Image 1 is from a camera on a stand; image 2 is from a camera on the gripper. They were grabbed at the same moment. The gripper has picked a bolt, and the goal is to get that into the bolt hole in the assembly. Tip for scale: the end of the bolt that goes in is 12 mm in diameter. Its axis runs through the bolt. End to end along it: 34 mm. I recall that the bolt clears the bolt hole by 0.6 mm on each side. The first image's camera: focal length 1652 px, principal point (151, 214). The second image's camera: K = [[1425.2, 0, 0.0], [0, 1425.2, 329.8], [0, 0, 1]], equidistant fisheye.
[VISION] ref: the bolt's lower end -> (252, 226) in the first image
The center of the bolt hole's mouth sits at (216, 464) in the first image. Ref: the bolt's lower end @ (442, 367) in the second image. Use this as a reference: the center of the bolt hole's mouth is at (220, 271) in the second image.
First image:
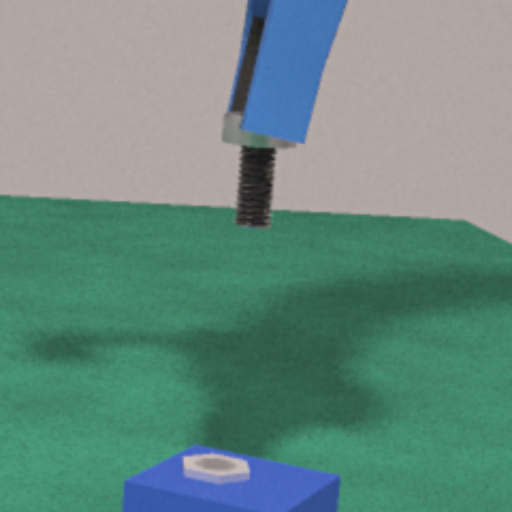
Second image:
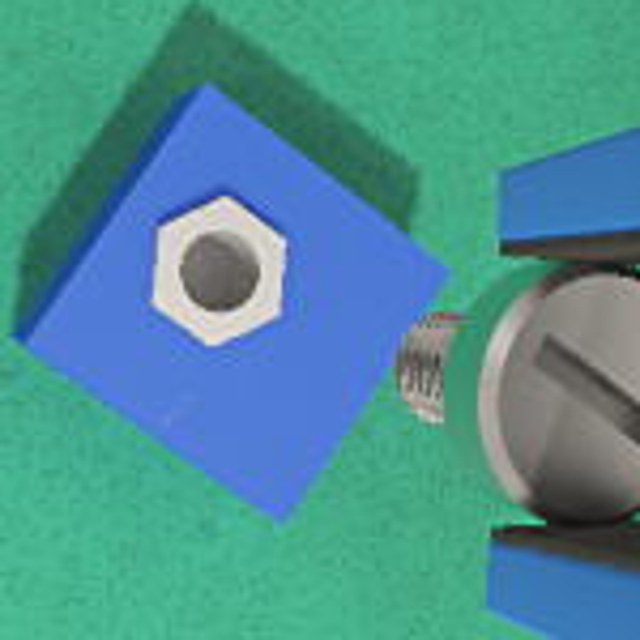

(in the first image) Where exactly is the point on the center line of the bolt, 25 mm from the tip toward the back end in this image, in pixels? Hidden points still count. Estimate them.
(258, 144)
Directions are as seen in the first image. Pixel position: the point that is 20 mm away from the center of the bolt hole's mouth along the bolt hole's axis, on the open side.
(220, 402)
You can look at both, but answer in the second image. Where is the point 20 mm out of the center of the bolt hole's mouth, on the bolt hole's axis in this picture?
(256, 273)
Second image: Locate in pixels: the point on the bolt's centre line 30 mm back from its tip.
(581, 393)
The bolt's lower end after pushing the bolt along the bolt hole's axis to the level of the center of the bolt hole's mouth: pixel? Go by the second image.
(241, 330)
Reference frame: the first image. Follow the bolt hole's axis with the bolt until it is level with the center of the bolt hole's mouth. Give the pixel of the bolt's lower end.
(232, 473)
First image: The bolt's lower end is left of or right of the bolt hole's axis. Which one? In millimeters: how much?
Right, 5 mm
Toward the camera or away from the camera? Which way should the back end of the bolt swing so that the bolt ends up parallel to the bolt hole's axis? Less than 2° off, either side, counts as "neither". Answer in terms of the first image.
neither
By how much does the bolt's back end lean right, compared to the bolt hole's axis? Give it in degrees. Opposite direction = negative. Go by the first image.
0.0
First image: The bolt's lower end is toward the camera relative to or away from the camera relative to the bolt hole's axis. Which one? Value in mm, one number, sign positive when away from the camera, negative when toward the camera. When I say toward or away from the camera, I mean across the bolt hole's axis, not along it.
-8
